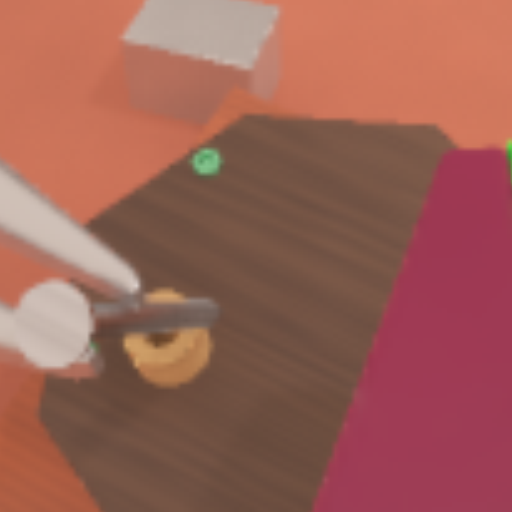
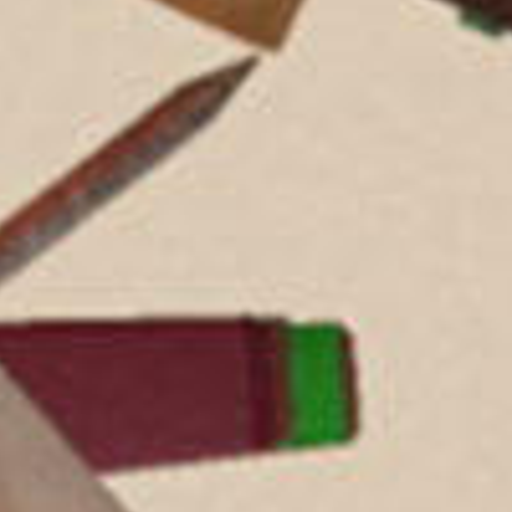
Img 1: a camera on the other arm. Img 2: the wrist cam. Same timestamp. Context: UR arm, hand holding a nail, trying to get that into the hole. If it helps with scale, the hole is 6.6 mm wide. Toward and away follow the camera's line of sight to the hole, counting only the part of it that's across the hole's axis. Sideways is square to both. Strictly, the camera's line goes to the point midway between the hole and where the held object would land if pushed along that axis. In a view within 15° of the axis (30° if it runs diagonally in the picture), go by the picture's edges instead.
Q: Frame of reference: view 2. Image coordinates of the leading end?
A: (259, 55)
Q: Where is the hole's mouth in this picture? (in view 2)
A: (207, 23)
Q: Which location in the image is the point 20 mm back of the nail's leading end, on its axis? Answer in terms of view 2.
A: (63, 206)
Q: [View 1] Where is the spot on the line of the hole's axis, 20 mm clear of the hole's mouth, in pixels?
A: (129, 268)
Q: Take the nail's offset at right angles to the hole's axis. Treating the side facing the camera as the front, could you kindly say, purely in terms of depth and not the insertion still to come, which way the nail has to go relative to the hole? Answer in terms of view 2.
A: Toward the front
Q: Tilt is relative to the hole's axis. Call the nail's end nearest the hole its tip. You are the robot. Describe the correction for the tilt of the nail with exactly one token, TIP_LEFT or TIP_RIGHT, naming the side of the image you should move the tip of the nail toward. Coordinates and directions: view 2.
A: TIP_LEFT
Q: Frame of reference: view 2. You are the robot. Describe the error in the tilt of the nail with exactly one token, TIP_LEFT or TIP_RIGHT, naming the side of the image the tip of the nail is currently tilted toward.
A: TIP_RIGHT
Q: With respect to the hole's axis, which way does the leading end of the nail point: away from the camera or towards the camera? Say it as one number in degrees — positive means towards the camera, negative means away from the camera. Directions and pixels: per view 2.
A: -3.2
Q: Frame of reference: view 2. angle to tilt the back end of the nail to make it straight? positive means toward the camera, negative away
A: -3.2°
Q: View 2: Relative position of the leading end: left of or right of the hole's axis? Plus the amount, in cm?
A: Right, 0.5 cm
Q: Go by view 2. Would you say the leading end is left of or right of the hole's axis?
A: Right
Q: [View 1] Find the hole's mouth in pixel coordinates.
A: (160, 326)
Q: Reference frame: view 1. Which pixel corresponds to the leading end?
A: (220, 312)
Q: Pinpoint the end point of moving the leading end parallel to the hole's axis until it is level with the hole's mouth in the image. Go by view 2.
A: (265, 44)
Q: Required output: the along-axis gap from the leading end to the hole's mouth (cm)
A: 0.1 cm
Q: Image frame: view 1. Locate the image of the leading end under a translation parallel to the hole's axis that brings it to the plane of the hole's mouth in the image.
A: (221, 314)
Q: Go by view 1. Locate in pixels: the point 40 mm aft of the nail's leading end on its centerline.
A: (92, 321)
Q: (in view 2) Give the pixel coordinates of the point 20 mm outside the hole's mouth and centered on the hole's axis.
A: (98, 256)
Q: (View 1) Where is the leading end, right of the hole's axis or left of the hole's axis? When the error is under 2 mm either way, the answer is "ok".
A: Right
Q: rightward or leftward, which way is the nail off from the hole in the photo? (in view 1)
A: rightward
